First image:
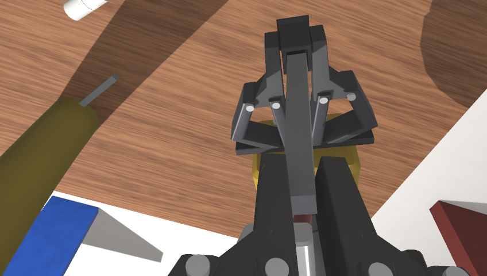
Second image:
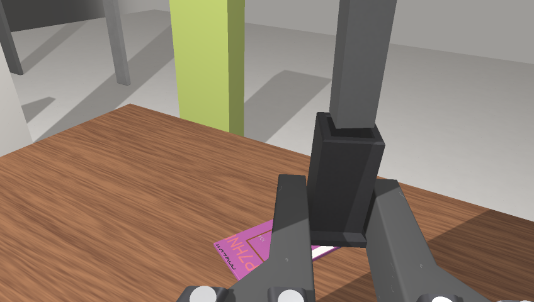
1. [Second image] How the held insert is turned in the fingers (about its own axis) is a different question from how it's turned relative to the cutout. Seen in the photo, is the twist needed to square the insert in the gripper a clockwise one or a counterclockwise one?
It's a clockwise twist.

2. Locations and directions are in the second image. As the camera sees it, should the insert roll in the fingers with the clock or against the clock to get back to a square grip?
with the clock

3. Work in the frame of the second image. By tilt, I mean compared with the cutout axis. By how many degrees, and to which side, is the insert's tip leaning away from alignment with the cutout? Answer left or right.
3 degrees, right

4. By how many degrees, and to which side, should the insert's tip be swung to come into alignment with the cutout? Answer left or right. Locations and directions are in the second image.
3 degrees, left
